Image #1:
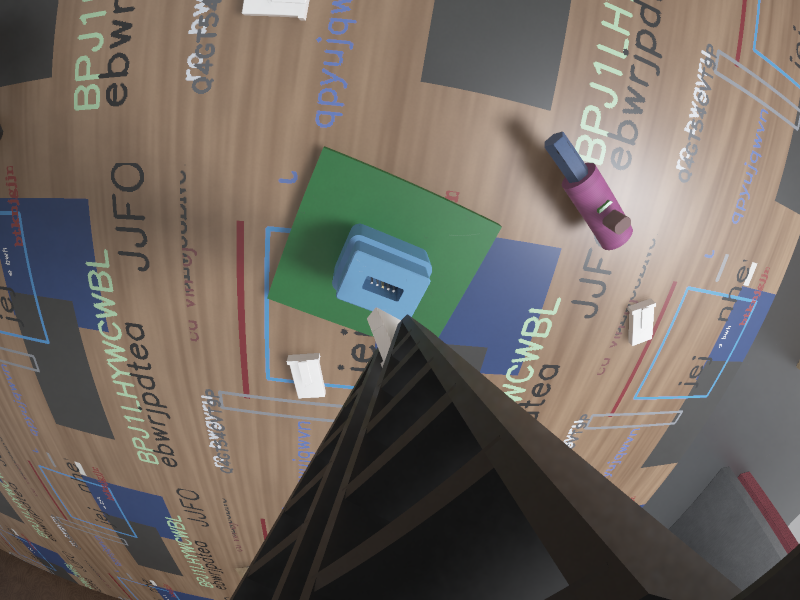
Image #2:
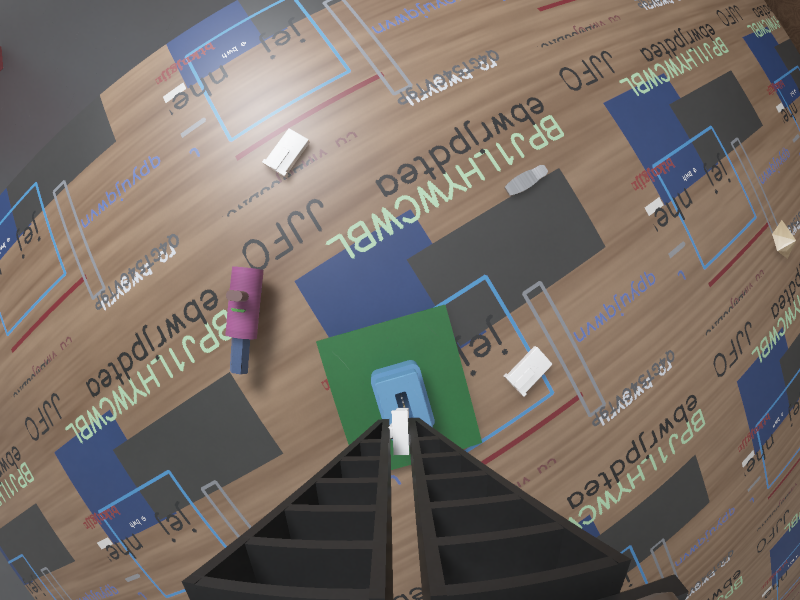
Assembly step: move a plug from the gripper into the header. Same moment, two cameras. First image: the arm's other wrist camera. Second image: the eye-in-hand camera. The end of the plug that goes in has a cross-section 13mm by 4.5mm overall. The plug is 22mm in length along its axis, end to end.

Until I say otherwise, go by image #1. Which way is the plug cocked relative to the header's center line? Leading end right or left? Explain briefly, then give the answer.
Leading end at [389, 322]
10 mm back along its center line: [398, 342]
If it were straight, that would be at [390, 342]
The difference has a component of 7.6 px right
At about 3.83 px/mm, that's 7.6 / 3.83 = 2.0 mm
Its back end leans asin(2.0 / 10) = 12° that way, so its leading end points left
Answer: Left
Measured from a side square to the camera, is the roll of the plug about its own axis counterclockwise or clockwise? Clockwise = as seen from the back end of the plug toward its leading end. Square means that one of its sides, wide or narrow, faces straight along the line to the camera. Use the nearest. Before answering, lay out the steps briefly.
Across its leading end, its midline runs from [384, 328] to [393, 316]
Square to the camera, that would run from [381, 325] to [396, 318]
So it's rolled about 31° counterclockwise
Answer: Counterclockwise
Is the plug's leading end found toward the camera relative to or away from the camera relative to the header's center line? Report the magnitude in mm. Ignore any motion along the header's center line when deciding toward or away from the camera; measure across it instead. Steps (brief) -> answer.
Image #1: leading end at [389, 322], header at [382, 289]
Image #2: leading end at [403, 425], header at [404, 407]
Let g be the gap along the axis, d the offset away from image #1's camera, and s the offset to the right in image #1
s ≈ 1.0 mm
In image #1 it looks 9.4 mm out along the axis: 0.45 g + 0.89 d - 0.01 s = 9.4
In image #2 it looks 6.4 mm out along the axis: 0.26 g - 0.5 d - 0.83 s = 6.4
Solving: g = 24.4 mm, d = -1.8 mm
Answer: Toward, 1.8 mm
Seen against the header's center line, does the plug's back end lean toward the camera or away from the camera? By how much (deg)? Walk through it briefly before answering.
Leading end at [389, 322]
10 mm back along its center line: [398, 342]
If it were straight, that would be at [390, 342]
The difference has a component of 1.7 px away from the camera
At about 3.17 px/mm, that's 1.7 / 3.17 = 0.5 mm
Its back end leans asin(0.5 / 10) = 3° that way, so its leading end points toward the camera
Answer: Away, 3°
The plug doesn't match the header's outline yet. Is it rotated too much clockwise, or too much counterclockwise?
It's rotated too much clockwise.
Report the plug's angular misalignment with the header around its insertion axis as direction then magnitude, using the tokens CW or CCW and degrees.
CW 14
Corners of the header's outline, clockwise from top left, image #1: [367, 275], [404, 289], [398, 302], [361, 288]
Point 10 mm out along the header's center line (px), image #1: [384, 303]
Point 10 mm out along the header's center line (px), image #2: [405, 413]
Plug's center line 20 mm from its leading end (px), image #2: [400, 432]
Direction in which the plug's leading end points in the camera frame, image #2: [0.05, 0.18, 0.98]
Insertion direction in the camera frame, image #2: [-0.05, 0.00, 1.00]
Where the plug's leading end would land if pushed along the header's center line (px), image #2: [400, 408]
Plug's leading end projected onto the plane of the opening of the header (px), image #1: [385, 284]
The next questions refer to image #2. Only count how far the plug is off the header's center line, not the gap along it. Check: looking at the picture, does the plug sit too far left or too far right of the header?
Too far left
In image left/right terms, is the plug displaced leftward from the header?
Yes
